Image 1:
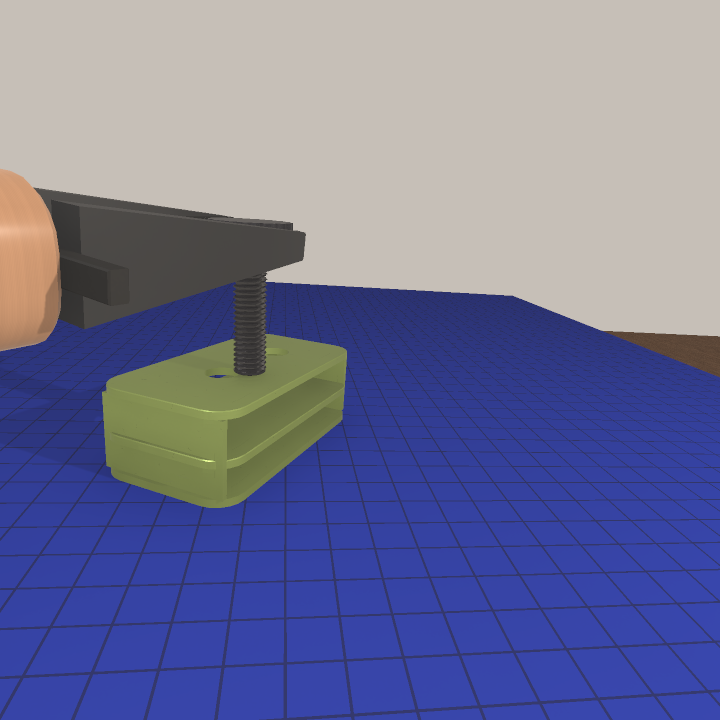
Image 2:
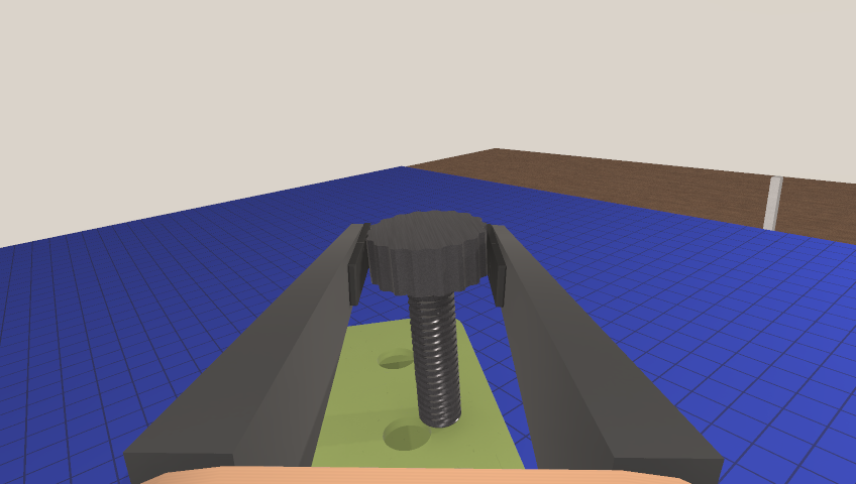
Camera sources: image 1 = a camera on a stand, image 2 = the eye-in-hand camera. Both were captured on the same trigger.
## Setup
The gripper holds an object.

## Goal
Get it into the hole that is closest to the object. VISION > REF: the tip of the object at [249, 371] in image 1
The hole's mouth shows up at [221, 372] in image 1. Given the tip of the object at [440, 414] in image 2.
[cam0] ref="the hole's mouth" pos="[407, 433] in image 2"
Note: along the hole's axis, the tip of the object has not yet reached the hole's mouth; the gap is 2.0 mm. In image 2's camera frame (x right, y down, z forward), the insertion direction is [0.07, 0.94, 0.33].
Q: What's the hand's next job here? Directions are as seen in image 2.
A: Shift the object 12.5 mm left and 5.8 mm towards the camera. Then slide it straight in.
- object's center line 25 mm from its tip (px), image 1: [250, 321]
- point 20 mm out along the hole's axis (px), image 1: [222, 333]
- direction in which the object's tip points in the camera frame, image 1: [-0.06, 0.96, 0.29]
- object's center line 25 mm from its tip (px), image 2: [435, 355]
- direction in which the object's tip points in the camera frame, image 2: [0.07, 0.94, 0.35]
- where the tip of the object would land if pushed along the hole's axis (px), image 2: [440, 418]
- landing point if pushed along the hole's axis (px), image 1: [249, 374]
